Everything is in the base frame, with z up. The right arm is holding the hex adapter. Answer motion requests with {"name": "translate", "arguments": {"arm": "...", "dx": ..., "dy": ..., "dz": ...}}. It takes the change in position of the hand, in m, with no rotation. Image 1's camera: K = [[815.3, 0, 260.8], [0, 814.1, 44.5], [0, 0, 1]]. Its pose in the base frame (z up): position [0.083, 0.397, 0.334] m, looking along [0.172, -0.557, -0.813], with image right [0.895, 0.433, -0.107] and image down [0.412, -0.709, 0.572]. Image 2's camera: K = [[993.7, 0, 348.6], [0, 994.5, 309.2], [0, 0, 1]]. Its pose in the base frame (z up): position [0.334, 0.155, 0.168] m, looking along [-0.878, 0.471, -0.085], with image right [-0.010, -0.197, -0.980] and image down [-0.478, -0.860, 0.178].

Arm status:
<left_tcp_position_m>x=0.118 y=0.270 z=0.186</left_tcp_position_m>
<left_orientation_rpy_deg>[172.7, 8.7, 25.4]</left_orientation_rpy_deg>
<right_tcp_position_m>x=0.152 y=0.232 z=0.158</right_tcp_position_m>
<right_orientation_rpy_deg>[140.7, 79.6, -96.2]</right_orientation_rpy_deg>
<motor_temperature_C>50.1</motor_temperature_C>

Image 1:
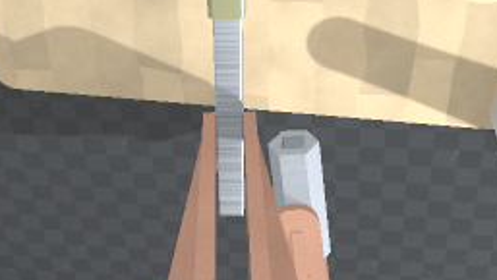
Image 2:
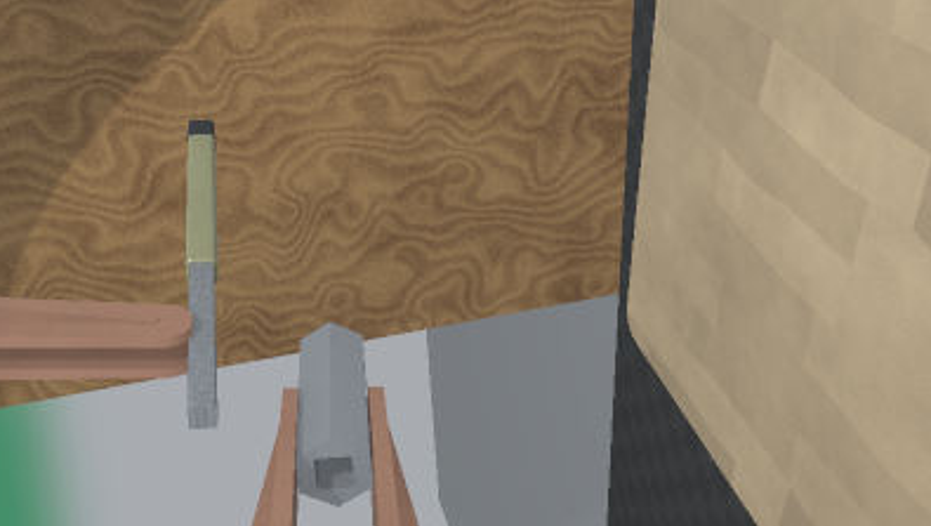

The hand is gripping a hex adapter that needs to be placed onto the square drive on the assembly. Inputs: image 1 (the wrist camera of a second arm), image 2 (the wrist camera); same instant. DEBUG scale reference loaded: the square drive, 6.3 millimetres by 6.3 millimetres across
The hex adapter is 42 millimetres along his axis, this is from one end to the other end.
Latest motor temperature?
50.1 C
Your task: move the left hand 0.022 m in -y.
{"name": "translate", "arguments": {"arm": "left", "dx": 0.000, "dy": -0.022, "dz": 0.000}}
